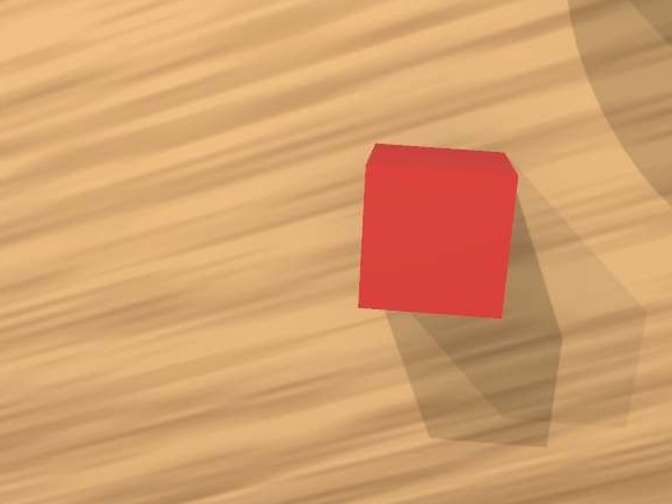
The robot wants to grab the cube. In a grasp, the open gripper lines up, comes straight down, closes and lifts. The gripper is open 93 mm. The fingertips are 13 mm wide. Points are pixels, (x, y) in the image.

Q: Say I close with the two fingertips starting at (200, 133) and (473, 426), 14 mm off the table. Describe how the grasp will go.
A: It slips out as the fingers close.
